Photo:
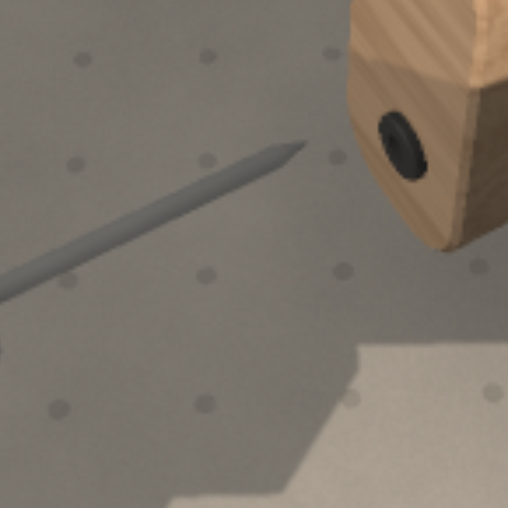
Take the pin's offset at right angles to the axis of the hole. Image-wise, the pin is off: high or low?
High

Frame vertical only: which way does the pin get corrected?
Toward the bottom
